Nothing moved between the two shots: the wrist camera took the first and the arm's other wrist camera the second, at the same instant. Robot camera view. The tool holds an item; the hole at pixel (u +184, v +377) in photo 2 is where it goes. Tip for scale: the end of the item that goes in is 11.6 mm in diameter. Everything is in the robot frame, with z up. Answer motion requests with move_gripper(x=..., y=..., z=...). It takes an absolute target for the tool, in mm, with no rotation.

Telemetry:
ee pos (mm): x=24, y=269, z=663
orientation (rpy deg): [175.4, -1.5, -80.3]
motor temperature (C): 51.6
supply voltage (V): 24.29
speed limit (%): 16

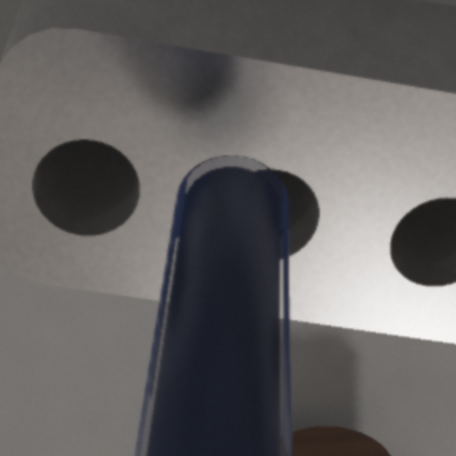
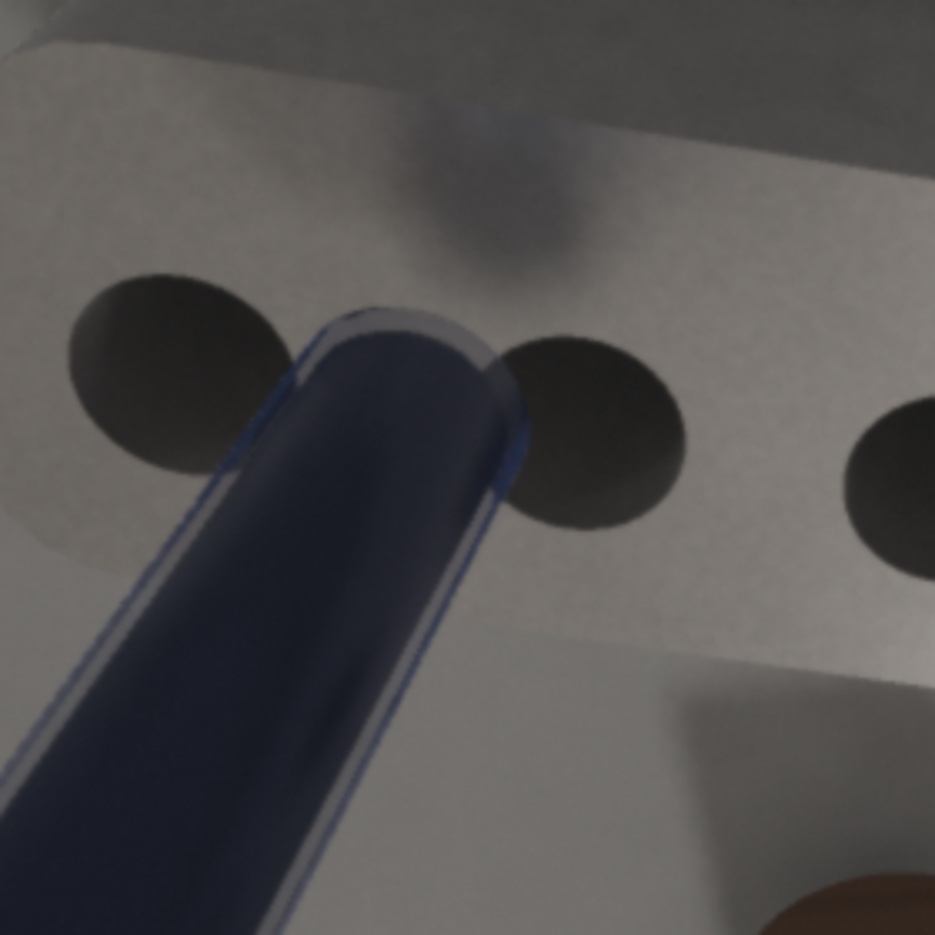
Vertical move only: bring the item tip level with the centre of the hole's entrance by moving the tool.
move_gripper(x=24, y=269, z=651)
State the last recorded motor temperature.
51.6 C
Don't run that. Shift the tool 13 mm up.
move_gripper(x=24, y=269, z=676)
